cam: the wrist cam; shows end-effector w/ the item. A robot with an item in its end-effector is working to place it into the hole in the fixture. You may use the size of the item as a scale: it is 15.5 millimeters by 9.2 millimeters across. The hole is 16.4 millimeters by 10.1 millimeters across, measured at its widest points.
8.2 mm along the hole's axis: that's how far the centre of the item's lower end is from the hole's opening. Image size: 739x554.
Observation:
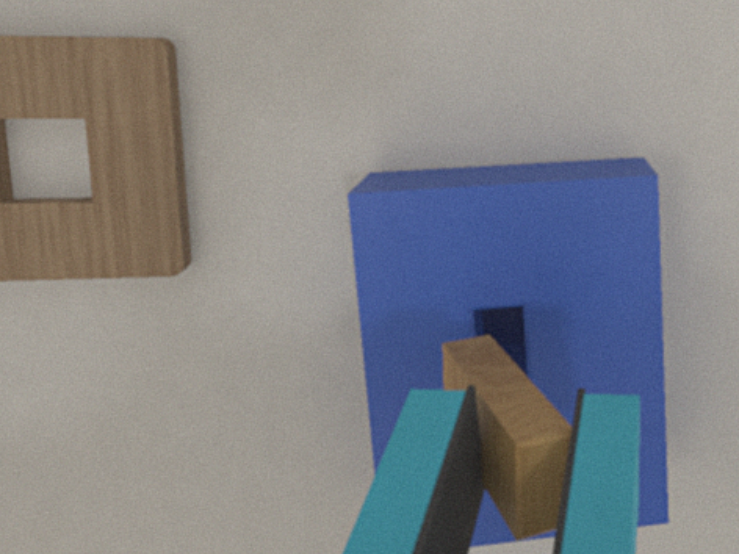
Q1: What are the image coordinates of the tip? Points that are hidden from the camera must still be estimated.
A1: [466, 375]

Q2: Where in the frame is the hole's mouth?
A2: [500, 347]

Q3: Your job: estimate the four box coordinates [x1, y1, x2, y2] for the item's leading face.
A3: [445, 337, 485, 413]

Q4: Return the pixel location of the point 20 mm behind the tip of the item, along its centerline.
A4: [497, 419]

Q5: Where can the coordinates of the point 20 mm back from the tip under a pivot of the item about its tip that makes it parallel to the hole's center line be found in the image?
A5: [456, 426]

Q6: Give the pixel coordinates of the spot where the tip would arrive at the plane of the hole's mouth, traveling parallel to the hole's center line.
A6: [469, 358]

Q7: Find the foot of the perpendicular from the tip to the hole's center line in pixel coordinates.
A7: [499, 364]

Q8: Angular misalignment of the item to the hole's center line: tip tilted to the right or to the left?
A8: left

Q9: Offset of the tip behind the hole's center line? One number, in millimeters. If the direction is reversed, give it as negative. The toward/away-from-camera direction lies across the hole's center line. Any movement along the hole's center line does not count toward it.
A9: 3

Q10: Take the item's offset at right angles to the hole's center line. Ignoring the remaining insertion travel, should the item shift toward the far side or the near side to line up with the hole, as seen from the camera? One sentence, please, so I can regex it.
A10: It should shift toward the near side.

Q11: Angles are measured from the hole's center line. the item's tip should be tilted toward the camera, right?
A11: yes

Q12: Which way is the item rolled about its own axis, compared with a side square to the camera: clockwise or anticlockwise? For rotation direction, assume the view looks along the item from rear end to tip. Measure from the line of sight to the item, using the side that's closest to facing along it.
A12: clockwise

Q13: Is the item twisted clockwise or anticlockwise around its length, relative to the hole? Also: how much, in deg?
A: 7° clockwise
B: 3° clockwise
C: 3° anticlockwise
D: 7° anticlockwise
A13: B
